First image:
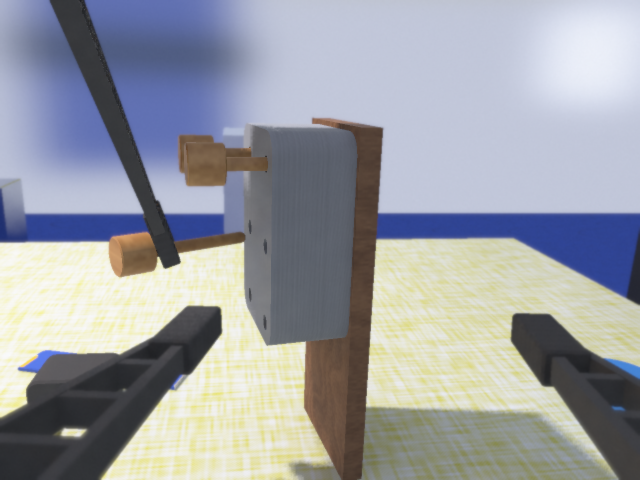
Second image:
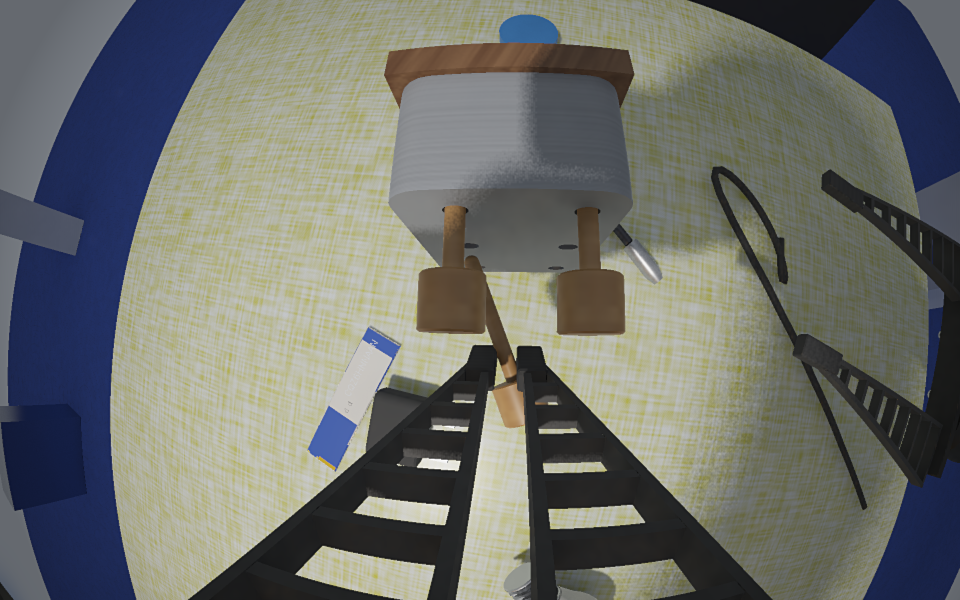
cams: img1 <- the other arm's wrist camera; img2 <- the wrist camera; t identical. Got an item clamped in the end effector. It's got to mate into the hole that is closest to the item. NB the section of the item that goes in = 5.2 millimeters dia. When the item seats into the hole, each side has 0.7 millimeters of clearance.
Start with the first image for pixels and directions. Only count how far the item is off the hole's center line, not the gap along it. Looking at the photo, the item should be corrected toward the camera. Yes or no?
Yes
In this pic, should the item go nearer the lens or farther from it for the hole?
Nearer
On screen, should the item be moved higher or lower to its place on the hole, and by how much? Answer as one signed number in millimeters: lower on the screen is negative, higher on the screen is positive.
+4.2 mm
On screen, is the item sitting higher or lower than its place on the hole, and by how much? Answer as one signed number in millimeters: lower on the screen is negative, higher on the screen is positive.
-4.2 mm
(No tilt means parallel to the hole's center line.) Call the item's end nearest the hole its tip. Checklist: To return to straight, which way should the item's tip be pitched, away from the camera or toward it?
The tip should be pitched 20° toward the camera.
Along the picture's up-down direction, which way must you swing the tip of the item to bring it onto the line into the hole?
Downward
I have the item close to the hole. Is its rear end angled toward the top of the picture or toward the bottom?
Bottom
